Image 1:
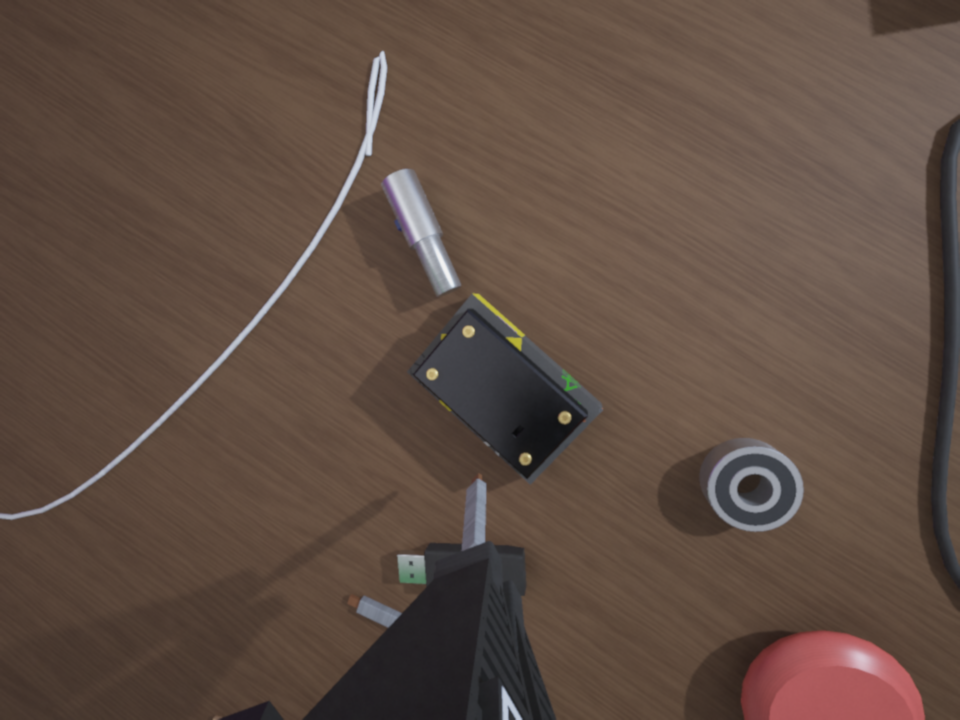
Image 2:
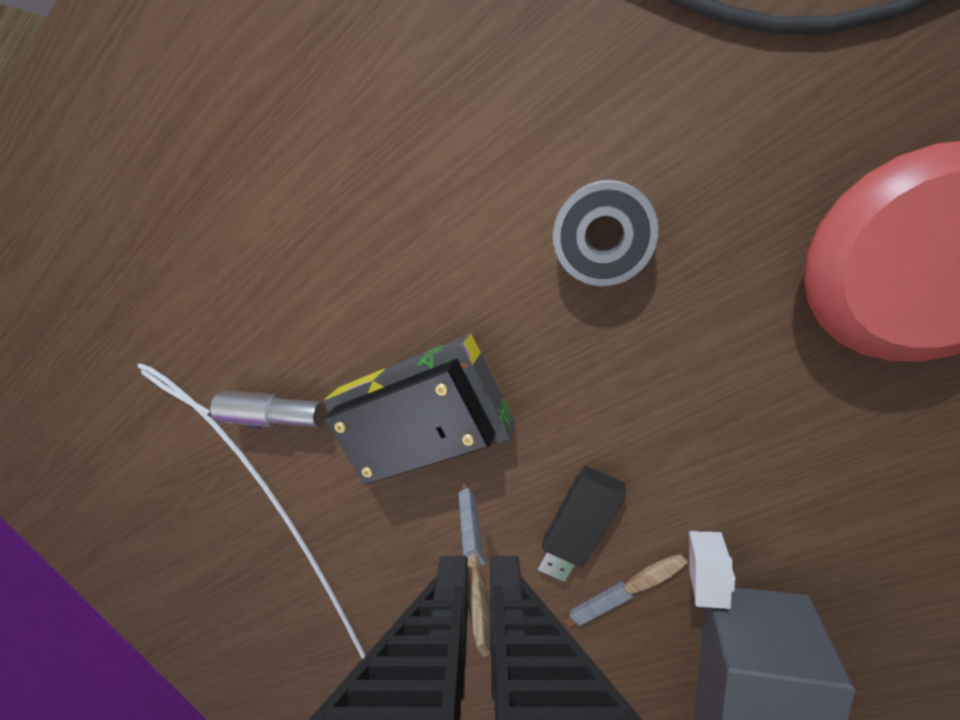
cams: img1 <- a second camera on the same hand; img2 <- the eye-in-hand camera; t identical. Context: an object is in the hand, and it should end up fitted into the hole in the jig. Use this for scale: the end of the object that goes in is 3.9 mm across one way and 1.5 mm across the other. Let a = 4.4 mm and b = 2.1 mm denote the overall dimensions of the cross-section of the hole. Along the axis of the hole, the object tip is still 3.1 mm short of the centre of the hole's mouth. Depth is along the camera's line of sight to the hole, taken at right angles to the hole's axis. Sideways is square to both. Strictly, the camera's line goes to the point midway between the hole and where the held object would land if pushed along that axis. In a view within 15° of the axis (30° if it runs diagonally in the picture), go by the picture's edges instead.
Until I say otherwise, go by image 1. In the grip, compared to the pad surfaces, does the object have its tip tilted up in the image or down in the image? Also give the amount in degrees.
up, 6 deg

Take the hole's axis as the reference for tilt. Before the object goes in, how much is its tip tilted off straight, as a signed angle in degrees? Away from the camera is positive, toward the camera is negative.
-11°

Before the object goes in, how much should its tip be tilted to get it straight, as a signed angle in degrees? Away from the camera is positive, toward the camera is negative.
+11°

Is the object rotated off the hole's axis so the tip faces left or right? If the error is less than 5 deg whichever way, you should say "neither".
left

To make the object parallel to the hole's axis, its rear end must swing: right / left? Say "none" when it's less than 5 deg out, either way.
left

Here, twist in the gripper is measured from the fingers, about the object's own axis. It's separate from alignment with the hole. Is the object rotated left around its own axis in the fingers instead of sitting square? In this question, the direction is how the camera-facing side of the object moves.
yes

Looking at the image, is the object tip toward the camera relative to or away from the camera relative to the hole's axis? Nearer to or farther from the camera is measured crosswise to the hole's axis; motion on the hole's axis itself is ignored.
away

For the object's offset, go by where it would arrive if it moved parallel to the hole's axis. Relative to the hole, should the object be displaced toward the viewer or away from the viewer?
Toward the viewer
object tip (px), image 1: [476, 477]
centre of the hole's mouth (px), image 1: [517, 431]
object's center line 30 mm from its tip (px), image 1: [473, 542]
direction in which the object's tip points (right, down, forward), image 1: [0.02, -0.39, 0.92]
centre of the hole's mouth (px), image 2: [440, 432]
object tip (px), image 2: [466, 487]
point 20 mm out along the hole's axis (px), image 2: [420, 465]
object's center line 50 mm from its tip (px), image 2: [479, 606]
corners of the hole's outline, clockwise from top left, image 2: [435, 428], [440, 426], [446, 437], [441, 438]
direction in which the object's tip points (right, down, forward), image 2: [-0.10, -0.33, 0.94]
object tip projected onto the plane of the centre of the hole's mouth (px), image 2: [468, 482]
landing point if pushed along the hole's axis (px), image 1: [478, 474]
